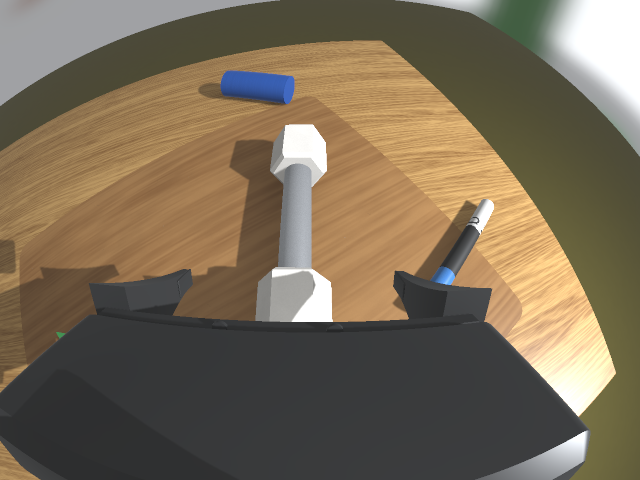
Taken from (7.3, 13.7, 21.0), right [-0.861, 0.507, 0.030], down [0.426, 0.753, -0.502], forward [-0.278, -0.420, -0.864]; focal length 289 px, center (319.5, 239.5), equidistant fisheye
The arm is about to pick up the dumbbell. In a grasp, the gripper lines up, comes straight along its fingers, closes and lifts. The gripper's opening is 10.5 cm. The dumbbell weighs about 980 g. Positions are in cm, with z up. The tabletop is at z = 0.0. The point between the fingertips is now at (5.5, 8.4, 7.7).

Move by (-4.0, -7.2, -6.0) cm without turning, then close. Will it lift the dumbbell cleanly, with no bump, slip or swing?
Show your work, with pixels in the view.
Open fingertips: (234, 213) and (360, 214)
Their height above the table: 1.7 cm
Way in: clear.
The fingers overlap it by 2.8 cm from their tips.
Width at the pads: 2.3 cm
Once gripped, the pads press on it head-on.
Weight: about 980 g
Center of mass: (296, 219)
The pads can hold that.
Answer: Yes

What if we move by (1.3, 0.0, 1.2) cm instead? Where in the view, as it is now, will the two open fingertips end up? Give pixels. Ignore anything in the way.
(161, 278) and (378, 282)

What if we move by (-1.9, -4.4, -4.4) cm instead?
(217, 240) and (362, 241)

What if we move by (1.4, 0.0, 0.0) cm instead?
(169, 287) and (371, 292)

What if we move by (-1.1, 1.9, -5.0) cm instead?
(244, 323) and (403, 322)
